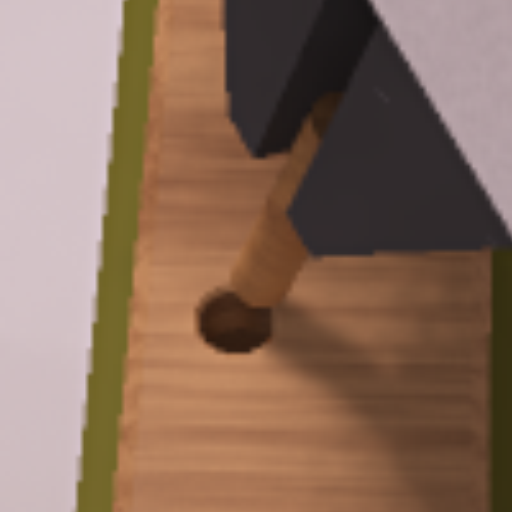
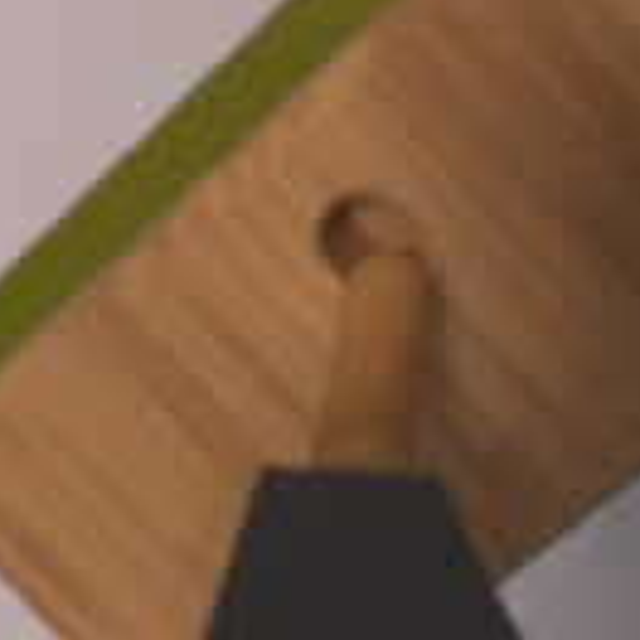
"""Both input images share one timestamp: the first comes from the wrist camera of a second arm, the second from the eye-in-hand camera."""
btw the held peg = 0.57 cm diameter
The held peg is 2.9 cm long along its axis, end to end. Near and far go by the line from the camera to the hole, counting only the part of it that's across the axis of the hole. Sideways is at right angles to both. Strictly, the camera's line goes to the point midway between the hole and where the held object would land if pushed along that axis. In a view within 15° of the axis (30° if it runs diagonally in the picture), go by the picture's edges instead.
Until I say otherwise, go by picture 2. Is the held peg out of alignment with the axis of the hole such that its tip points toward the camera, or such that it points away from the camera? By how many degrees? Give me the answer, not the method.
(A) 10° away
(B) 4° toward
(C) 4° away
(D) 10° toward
D
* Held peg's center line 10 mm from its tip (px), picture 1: (286, 229)
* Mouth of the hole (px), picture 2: (367, 247)
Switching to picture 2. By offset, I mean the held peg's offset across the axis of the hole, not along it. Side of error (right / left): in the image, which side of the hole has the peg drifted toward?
Right
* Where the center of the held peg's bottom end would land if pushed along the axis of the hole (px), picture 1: (261, 306)
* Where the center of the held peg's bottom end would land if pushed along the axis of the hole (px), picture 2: (406, 258)
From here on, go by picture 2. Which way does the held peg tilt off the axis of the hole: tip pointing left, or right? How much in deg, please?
Left, 14°
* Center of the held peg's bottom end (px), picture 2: (389, 288)
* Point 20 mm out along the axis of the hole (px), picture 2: (269, 410)
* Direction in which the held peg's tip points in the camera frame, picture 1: [-0.29, 0.35, 0.89]
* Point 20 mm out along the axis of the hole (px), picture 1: (226, 194)
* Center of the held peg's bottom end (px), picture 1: (259, 280)
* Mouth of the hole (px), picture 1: (236, 319)
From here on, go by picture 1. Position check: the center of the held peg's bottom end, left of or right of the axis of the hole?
Right
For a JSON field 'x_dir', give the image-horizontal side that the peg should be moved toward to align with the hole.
left
